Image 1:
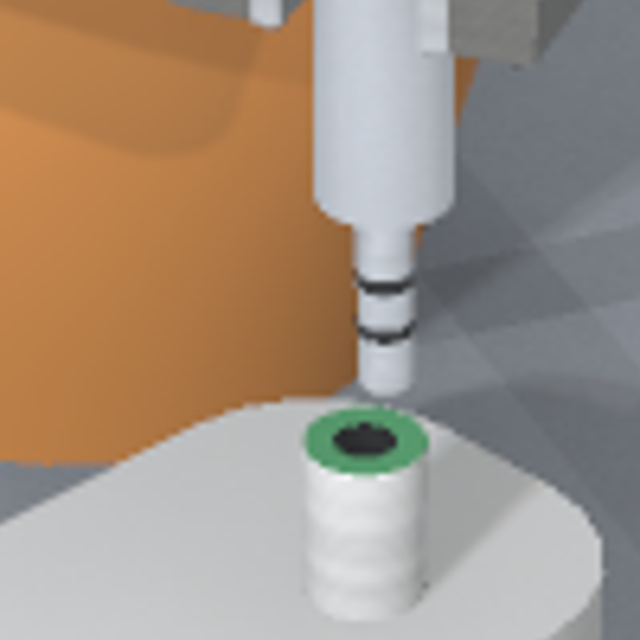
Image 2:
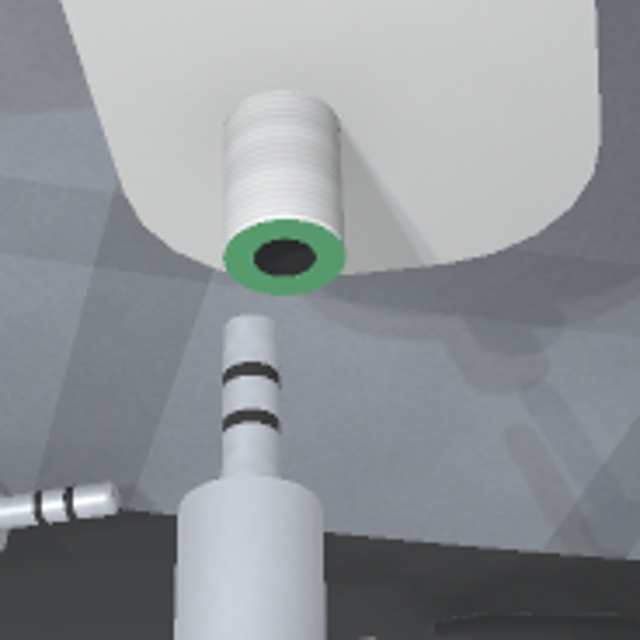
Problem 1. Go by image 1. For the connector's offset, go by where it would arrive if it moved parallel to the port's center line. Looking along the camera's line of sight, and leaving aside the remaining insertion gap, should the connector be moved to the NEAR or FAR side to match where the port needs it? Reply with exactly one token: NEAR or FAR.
FAR

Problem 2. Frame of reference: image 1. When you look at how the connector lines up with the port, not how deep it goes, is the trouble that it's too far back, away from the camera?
No

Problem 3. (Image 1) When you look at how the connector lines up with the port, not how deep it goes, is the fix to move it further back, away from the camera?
Yes

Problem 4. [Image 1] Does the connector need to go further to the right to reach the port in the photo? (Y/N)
N

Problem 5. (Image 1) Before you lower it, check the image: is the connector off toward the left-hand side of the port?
No
